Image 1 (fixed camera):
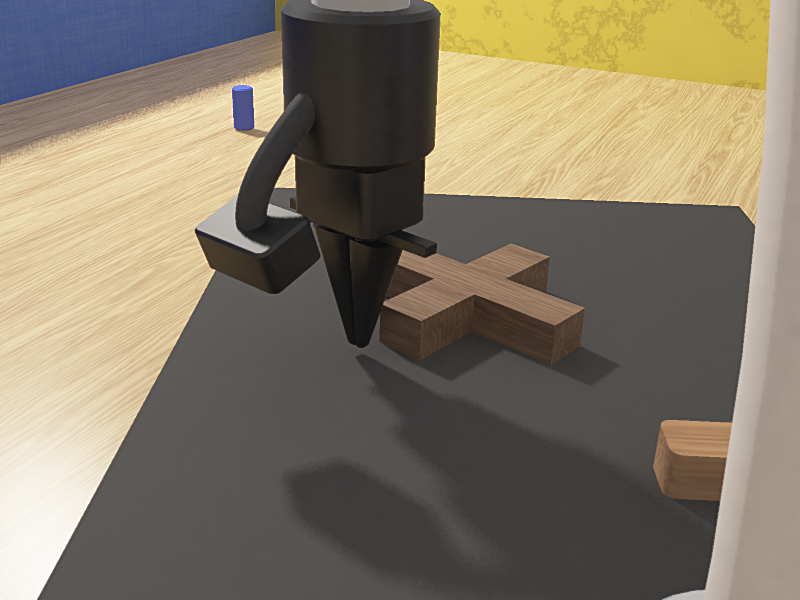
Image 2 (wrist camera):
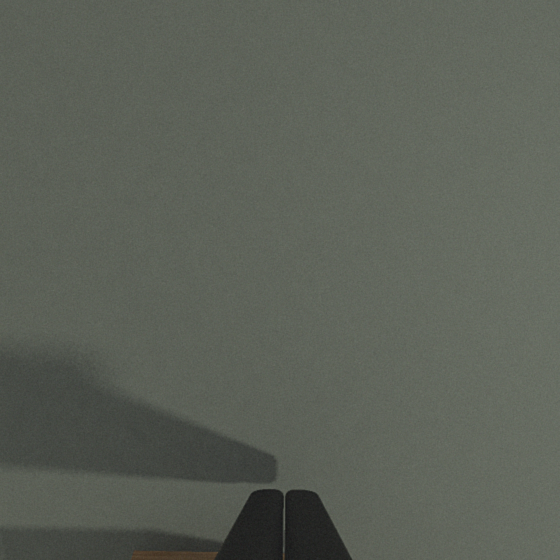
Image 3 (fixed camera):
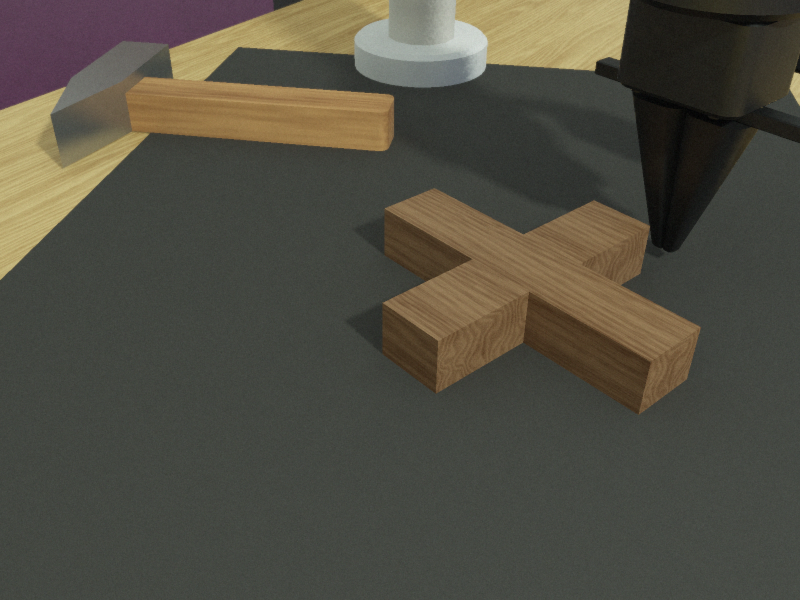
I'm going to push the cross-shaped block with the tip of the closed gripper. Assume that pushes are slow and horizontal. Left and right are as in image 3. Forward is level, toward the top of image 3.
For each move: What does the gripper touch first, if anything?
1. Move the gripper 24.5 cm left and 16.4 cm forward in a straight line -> The hammer
